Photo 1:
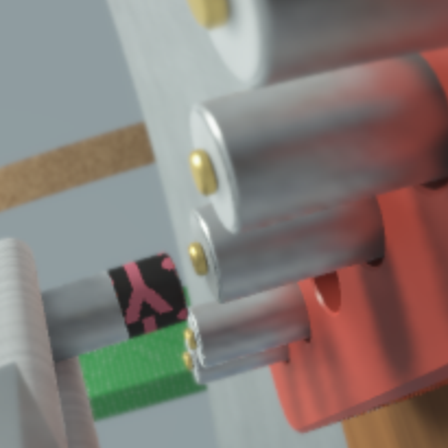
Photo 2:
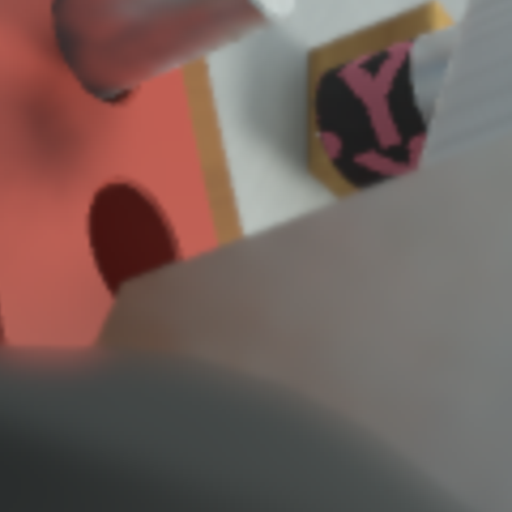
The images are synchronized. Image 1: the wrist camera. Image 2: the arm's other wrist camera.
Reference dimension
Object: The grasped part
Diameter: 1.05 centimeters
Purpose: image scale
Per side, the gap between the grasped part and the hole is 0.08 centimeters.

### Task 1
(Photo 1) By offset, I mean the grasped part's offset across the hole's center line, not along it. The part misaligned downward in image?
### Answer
No

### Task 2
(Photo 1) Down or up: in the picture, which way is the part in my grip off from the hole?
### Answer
up

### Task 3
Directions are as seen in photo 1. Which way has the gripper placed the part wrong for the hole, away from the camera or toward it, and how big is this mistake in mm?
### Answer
Away from the camera, 6 mm.

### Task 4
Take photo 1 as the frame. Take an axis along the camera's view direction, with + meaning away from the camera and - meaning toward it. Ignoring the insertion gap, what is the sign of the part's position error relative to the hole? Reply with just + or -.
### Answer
+

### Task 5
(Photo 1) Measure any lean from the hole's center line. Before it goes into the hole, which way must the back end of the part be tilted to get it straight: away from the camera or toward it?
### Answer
The back end must be tilted 3° away from the camera.

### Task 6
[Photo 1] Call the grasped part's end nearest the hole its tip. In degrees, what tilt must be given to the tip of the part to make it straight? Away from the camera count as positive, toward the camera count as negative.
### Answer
-3°

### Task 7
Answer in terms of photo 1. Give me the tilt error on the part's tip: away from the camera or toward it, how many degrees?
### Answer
Away from the camera, 3°
